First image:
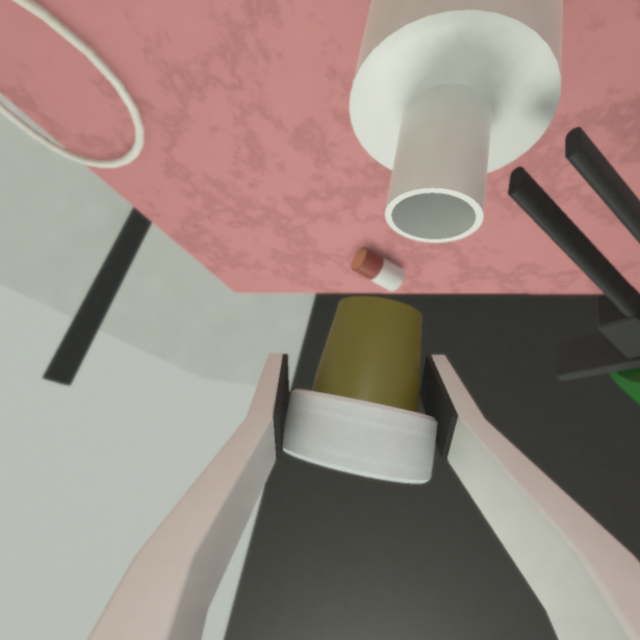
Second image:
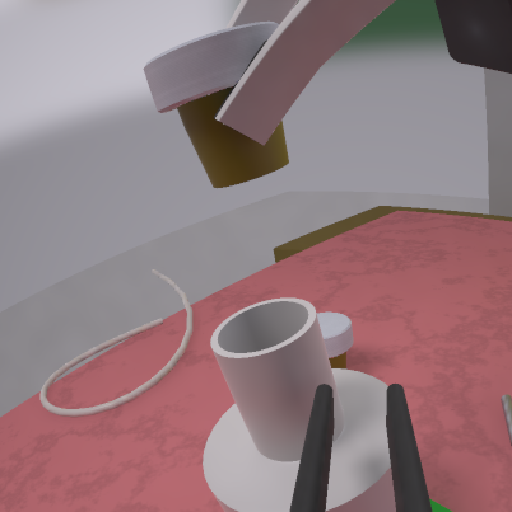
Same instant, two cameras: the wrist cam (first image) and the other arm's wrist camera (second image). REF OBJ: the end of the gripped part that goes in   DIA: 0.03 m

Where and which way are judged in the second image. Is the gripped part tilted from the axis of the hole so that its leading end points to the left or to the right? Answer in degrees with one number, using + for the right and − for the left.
2

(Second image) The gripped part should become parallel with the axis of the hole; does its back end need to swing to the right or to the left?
Right

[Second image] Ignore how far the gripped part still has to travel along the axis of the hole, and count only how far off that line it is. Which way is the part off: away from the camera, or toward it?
away

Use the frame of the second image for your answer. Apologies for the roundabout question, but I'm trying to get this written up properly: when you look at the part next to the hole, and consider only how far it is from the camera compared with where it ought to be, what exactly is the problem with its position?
It's too far from the camera
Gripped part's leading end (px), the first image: (379,310)
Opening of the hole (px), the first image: (432,218)
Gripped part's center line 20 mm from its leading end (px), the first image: (368,375)
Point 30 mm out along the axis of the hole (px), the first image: (422,292)
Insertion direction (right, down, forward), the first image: [0.19, -0.94, 0.27]
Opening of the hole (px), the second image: (262,325)
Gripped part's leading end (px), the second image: (250,173)
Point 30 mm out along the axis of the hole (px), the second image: (233,239)
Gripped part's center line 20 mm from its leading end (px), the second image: (232,115)
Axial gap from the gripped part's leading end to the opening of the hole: 44.4 mm
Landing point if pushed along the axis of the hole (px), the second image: (285,293)
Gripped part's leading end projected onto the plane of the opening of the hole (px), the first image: (399,187)
